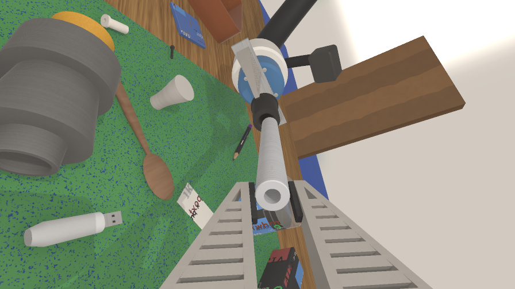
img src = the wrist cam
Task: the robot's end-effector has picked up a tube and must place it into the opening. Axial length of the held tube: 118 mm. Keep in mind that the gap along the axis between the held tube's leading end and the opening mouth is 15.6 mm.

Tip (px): [269, 124]
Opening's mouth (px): [266, 120]
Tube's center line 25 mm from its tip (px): [269, 132]
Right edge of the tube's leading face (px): [277, 123]
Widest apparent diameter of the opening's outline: 15 px
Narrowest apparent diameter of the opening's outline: 13 px
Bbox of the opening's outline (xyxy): [259, 114, 273, 127]
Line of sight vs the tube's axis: 13°
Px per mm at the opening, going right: 1.1
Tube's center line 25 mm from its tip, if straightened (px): [272, 141]
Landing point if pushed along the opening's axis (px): [268, 116]

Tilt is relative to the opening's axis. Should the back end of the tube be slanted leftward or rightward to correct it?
It should be slanted rightward.

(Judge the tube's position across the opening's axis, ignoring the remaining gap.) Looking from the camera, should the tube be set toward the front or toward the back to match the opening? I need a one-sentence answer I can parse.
It should be set toward the back.

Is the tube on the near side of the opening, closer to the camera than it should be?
Yes

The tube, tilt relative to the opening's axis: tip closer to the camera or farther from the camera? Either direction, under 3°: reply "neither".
Farther
